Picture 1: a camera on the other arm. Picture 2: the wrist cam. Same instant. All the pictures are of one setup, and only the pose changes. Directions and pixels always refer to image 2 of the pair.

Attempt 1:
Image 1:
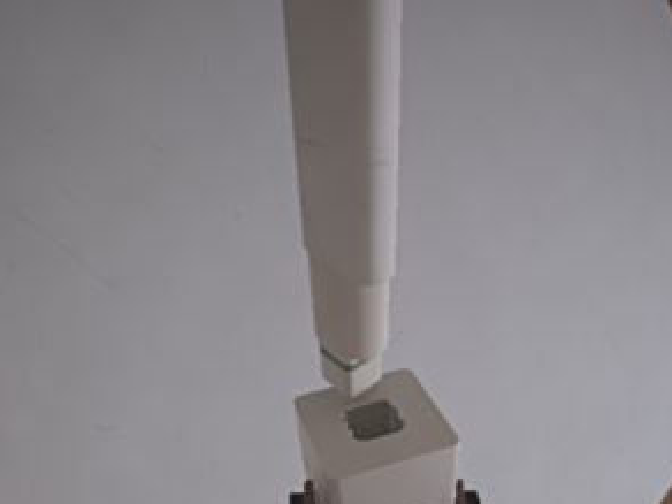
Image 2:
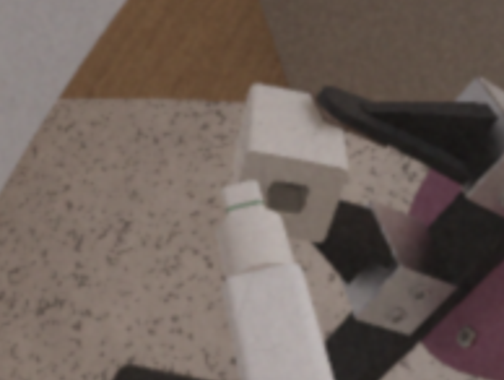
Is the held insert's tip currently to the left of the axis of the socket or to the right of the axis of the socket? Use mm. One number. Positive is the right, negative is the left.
-7.6

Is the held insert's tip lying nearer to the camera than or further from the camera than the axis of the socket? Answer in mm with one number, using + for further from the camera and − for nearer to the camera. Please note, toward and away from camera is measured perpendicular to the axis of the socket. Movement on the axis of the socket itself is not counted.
-1.3

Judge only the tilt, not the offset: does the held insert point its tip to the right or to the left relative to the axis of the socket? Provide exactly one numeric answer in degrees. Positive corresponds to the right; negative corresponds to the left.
-11
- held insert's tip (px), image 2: (241, 196)

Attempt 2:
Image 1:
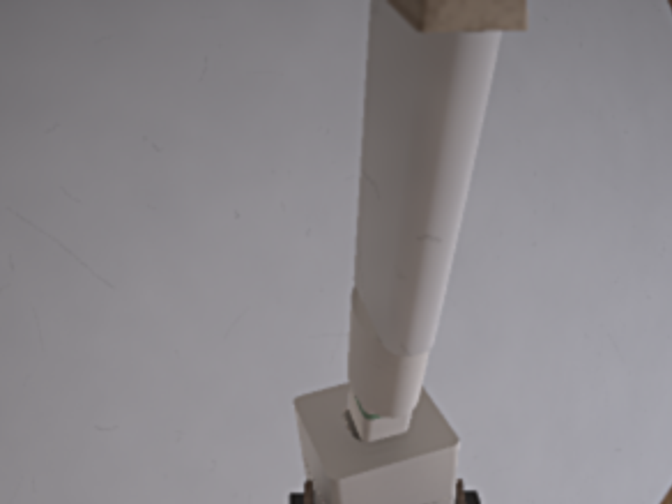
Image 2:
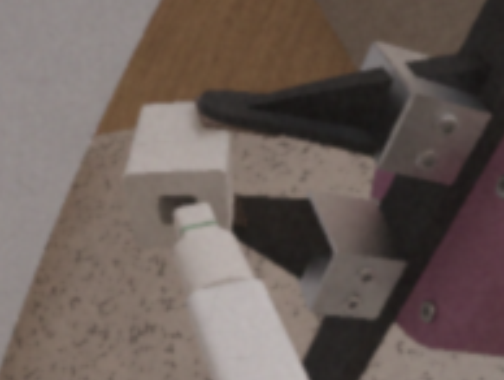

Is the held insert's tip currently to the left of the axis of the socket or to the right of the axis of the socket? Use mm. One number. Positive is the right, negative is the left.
2.5

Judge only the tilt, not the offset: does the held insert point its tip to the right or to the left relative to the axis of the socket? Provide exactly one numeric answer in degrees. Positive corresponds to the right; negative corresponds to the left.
-18
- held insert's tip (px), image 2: (191, 219)

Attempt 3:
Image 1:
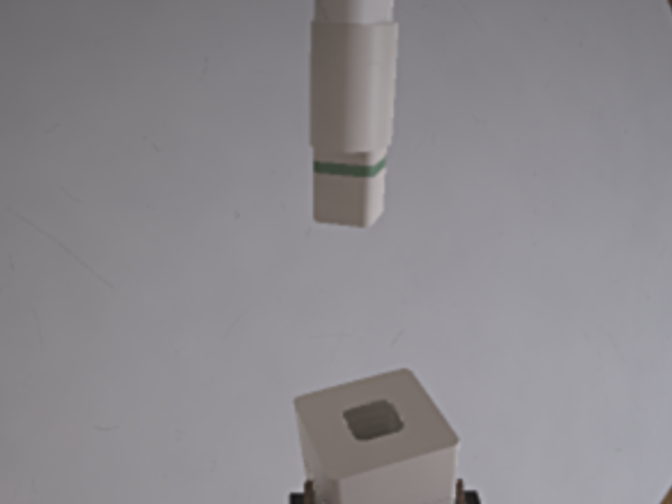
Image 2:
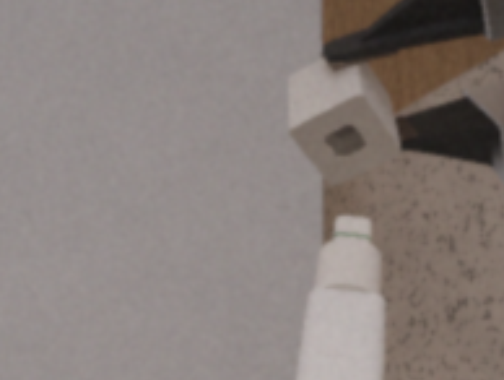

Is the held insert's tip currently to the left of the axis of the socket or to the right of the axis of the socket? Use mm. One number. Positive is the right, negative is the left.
-0.5

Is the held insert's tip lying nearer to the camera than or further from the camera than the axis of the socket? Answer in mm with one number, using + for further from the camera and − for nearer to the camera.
1.2

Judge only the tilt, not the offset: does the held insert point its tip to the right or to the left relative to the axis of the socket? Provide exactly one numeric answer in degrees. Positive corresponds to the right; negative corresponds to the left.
6
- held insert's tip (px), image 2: (352, 230)

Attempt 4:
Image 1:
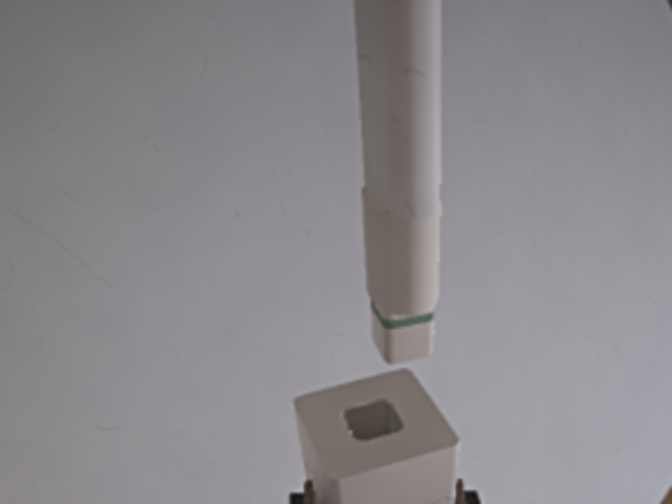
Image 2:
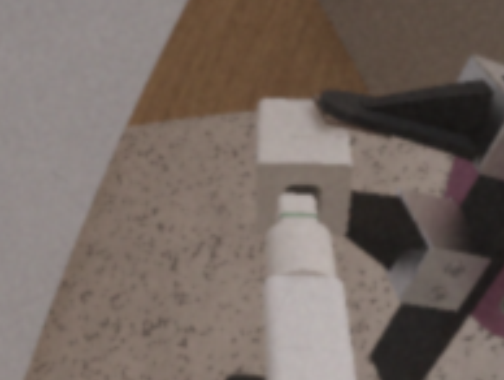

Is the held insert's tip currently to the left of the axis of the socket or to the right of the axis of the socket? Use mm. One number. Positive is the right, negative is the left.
-1.3

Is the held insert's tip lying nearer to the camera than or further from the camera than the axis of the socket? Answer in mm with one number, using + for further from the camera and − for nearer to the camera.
-4.9

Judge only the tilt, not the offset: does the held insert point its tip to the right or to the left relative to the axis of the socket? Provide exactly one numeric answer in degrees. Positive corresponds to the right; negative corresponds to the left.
-3
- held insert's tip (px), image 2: (295, 208)

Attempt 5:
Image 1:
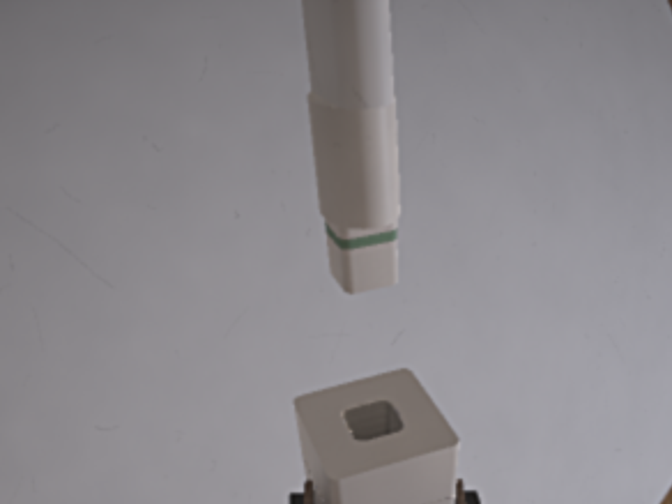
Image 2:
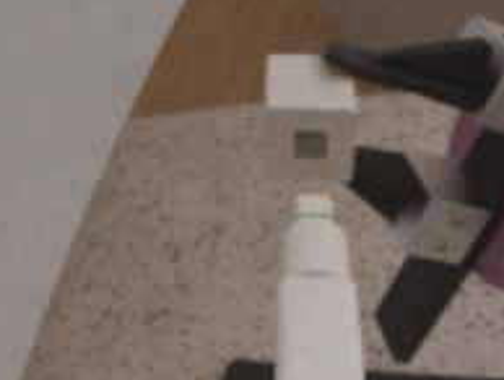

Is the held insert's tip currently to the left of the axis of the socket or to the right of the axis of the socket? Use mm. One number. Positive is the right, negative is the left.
0.0

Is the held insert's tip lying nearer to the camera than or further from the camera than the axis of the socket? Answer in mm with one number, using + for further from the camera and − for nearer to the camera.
0.0

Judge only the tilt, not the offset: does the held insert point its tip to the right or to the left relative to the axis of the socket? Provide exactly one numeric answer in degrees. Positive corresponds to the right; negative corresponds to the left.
0
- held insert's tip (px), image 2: (312, 208)

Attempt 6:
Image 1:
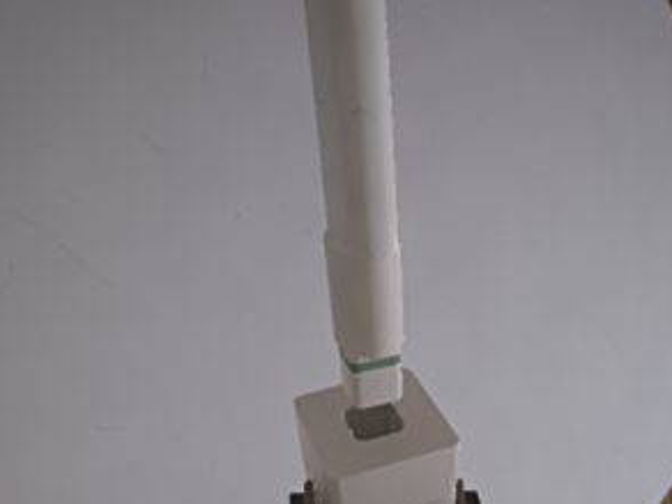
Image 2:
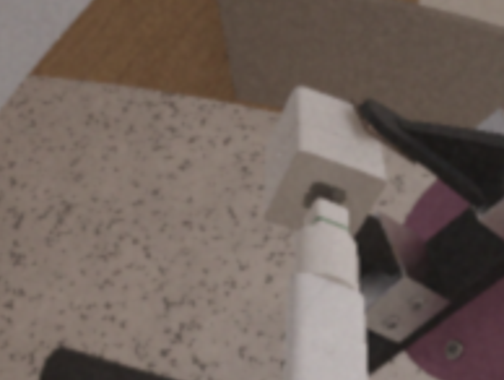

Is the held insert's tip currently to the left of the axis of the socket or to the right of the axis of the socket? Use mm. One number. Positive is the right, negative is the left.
0.1

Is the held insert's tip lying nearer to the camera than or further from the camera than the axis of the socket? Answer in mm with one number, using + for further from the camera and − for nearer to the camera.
0.0

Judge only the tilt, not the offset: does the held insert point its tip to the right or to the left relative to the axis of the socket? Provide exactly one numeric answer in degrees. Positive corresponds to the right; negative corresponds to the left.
2
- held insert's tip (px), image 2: (325, 215)
